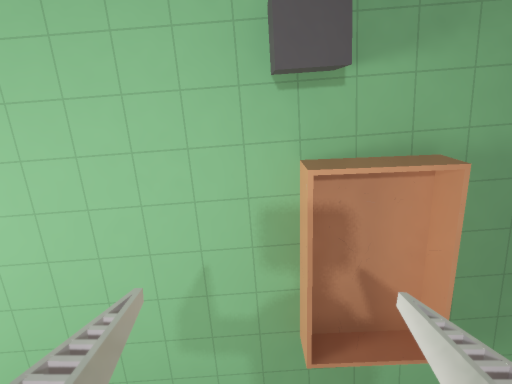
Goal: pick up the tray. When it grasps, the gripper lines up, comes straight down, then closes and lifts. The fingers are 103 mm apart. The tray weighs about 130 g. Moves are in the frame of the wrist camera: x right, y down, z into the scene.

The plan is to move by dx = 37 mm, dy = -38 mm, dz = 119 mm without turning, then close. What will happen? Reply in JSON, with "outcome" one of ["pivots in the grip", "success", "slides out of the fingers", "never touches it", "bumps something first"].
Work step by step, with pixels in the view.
Open fingertips: (244, 195) and (379, 198)
Their height above the table: 33 mm
Way in: clear.
The fingers overlap it by 8 mm from their tips.
Width at the pads: 3 mm
Once gripped, the pads press on it head-on.
Weight: about 130 g
Center of mass: (369, 259), 87 mm horizontally from the middle of where it's gripped
The pads can hold that.
Answer: {"outcome": "success"}

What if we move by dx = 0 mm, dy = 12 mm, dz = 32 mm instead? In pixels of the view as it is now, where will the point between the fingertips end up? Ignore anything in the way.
(268, 299)

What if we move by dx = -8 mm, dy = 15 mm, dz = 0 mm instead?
(251, 333)
